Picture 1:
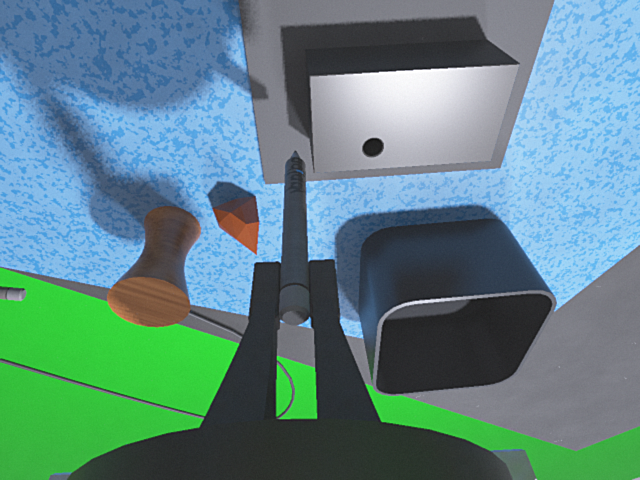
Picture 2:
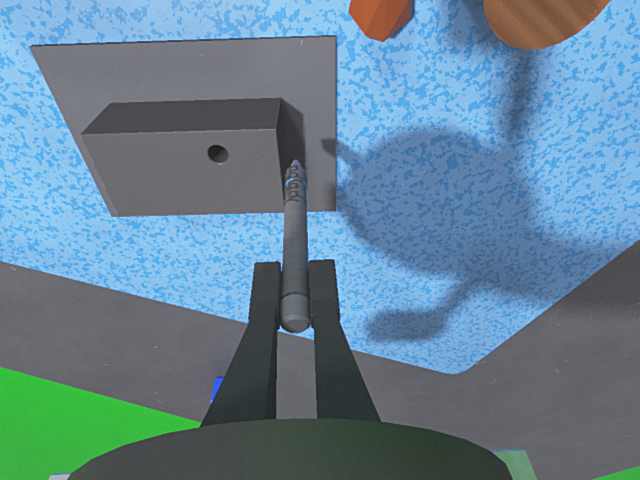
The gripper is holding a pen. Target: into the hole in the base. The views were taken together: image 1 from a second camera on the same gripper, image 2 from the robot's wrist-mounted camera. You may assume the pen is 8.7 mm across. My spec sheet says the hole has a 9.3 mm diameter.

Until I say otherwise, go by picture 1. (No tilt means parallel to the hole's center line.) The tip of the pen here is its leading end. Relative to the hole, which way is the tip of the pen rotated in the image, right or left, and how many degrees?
Right, 2 degrees
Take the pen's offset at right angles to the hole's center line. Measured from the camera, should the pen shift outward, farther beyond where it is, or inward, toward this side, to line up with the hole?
Outward
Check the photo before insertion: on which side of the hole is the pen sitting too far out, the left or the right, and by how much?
The left, 35 mm
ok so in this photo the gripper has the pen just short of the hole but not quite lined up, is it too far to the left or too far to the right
too far to the left
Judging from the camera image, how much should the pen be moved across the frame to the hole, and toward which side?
35 mm toward the right
